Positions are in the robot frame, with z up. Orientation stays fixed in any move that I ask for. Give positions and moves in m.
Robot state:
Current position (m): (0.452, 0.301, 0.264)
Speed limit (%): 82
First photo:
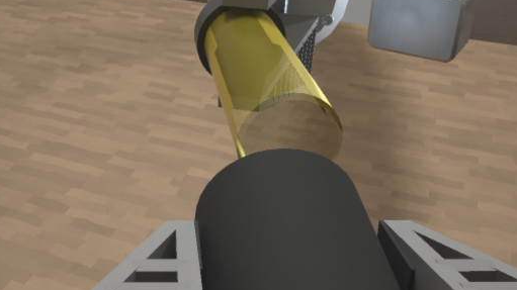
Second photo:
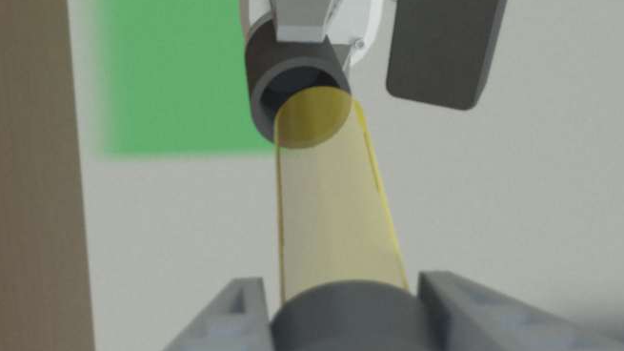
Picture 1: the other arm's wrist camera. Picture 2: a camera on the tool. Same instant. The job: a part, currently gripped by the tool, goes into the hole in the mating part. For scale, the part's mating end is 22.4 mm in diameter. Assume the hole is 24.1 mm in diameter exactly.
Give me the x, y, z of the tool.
(0.452, 0.301, 0.264)
